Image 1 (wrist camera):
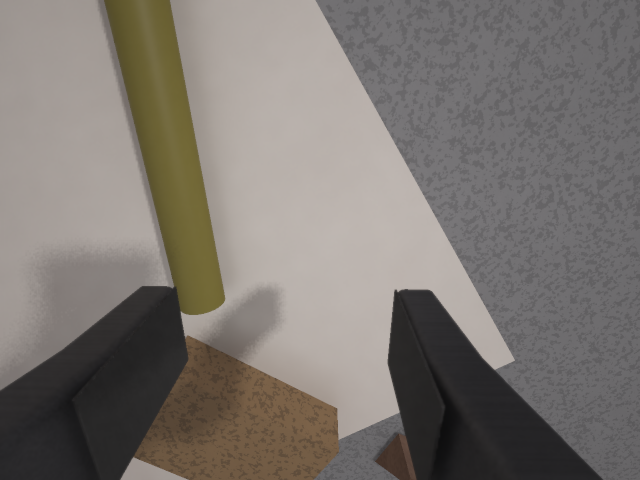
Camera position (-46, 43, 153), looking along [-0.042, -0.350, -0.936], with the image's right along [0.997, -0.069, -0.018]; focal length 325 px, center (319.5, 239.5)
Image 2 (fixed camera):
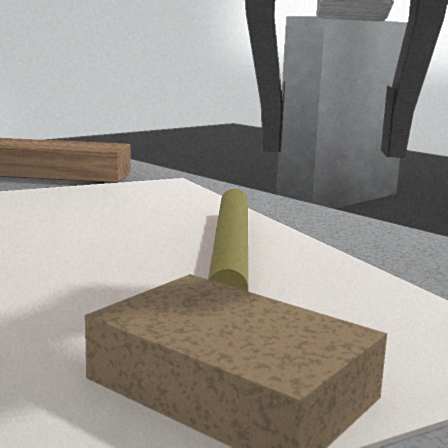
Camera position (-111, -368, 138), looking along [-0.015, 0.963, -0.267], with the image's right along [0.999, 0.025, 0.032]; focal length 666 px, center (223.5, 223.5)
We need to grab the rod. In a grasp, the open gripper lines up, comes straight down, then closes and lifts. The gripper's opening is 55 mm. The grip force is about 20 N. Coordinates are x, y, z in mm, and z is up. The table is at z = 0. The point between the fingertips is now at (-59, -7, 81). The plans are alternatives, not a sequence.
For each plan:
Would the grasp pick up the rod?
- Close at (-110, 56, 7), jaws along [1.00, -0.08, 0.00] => Yes
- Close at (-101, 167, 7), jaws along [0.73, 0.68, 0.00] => No
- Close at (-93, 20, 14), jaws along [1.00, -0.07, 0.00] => No
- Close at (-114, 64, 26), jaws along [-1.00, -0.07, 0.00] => No
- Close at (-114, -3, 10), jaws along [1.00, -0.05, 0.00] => Yes
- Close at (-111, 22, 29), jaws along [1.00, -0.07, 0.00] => No
